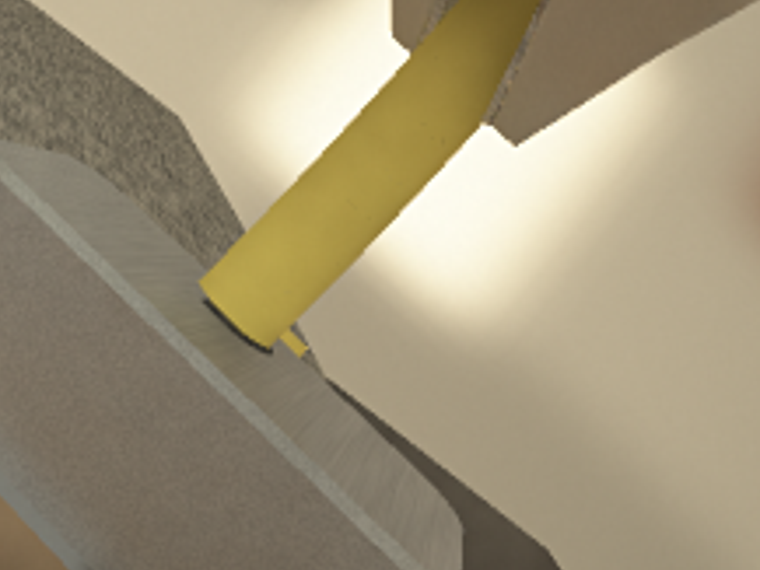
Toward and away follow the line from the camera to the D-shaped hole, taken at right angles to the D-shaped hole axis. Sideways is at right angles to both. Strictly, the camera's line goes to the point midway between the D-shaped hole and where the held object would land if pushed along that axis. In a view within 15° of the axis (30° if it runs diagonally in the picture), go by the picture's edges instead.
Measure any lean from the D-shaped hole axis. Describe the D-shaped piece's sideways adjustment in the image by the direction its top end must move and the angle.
Left, 3°

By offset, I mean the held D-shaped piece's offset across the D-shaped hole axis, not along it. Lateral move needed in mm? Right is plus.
1 mm

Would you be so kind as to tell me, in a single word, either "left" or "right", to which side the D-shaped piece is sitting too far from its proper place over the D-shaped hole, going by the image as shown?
left

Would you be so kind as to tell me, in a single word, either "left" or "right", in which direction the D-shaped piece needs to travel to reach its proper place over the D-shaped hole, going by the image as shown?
right
